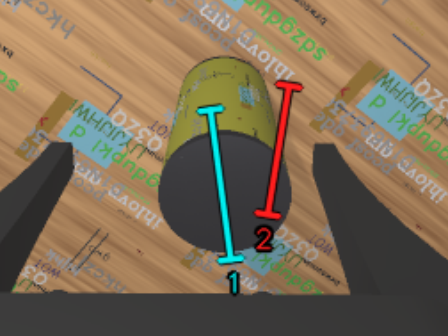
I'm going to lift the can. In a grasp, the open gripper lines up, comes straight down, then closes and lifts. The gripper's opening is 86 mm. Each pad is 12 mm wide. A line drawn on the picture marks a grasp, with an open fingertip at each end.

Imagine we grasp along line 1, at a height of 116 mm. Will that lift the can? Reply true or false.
true
